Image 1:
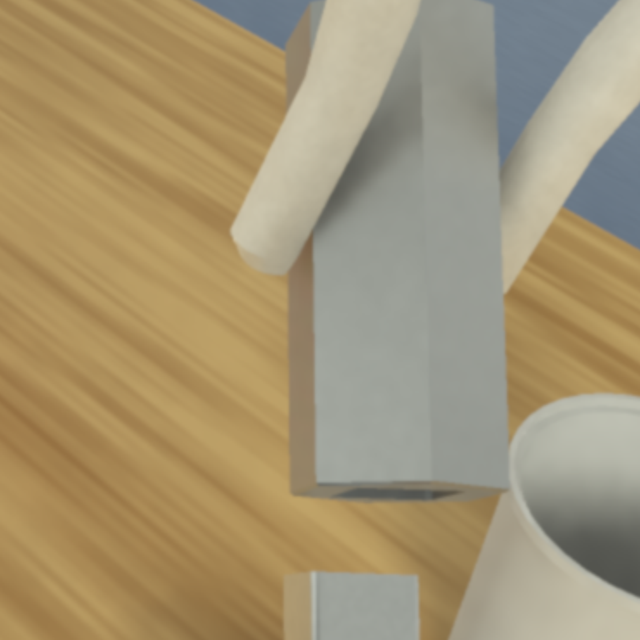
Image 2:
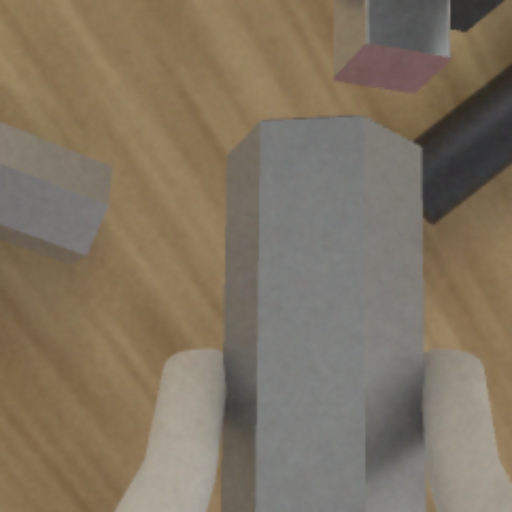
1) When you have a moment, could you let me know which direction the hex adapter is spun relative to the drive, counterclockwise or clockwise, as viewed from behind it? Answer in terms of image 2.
Clockwise

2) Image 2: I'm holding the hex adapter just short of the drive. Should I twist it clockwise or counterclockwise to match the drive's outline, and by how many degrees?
Counterclockwise, 2 degrees.

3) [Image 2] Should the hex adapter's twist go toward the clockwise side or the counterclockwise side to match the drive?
counterclockwise

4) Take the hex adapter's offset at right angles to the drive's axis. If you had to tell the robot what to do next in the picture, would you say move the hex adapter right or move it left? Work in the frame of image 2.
I'd say move it right.

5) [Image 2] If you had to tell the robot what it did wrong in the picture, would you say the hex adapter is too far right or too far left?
I'd say it's too far left.

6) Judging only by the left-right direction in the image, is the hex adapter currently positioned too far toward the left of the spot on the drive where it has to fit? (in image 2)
Yes

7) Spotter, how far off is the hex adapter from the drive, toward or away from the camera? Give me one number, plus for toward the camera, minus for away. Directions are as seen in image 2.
-1.6 mm

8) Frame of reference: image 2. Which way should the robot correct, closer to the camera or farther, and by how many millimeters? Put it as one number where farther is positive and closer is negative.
-1.6 mm
